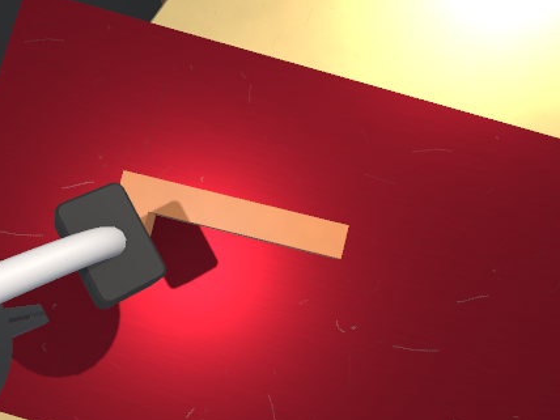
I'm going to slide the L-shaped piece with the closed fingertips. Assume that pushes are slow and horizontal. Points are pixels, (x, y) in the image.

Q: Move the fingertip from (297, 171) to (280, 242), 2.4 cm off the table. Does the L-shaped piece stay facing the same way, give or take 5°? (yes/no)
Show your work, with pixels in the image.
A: In the image, it goes mostly down.
The center of mass is at (204, 224).
The push's line passes right of the center of mass.
Pushing down, right of the center of mass, turns it clockwise.
Answer: no
